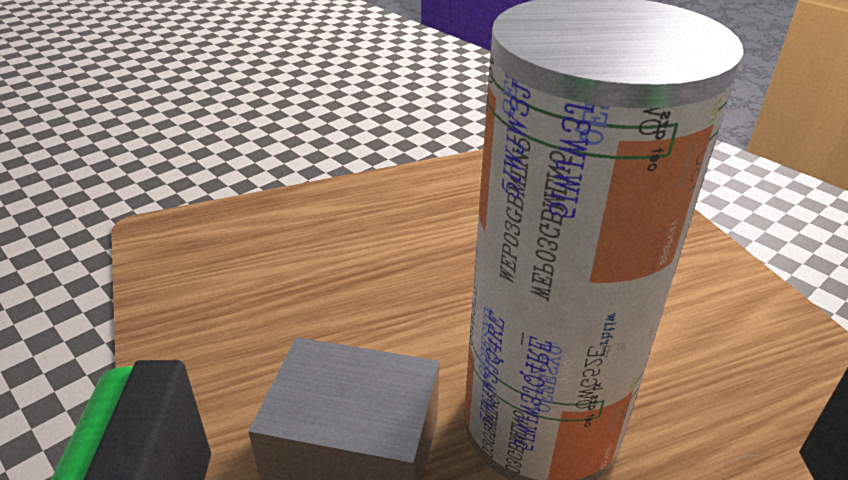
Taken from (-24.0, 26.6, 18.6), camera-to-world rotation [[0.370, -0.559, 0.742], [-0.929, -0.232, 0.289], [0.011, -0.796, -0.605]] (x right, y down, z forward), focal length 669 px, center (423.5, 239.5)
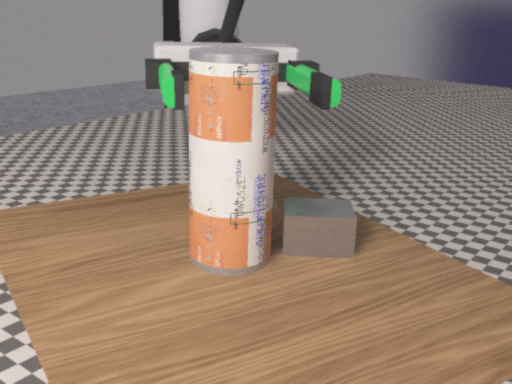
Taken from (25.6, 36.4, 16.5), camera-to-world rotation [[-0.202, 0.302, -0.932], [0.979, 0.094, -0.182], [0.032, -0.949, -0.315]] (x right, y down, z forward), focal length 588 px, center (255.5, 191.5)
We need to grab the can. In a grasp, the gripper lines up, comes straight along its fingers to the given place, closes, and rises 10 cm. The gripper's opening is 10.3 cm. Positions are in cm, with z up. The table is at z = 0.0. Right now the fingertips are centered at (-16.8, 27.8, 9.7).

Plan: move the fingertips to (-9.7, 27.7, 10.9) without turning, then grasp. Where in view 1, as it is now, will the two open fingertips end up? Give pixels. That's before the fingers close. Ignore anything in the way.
(381, 150) and (820, 151)

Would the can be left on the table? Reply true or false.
false

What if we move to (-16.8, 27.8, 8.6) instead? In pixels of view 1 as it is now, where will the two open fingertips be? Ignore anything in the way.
(212, 452) and (797, 450)
